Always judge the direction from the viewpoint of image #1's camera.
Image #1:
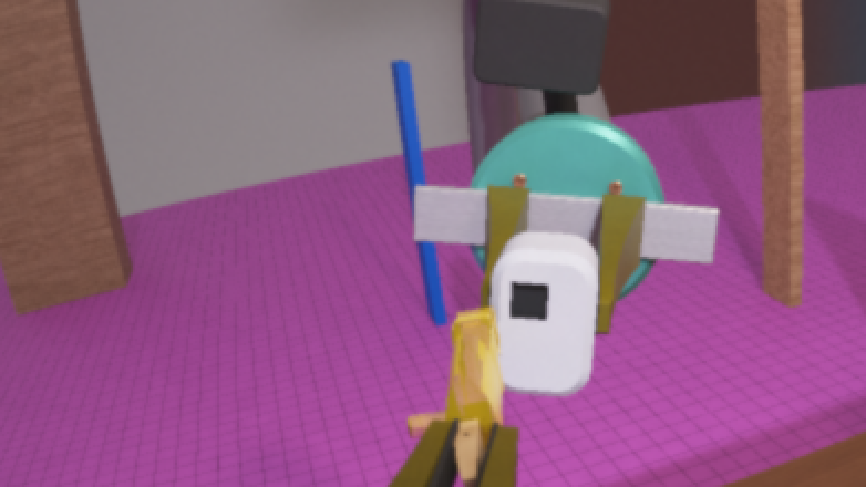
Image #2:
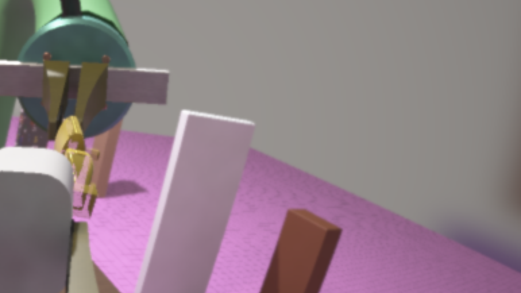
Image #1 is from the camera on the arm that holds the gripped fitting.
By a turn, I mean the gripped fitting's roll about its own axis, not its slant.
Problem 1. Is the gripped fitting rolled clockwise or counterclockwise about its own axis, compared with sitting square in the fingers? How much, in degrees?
Counterclockwise, 12°

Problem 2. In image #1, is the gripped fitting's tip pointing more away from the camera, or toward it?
Away
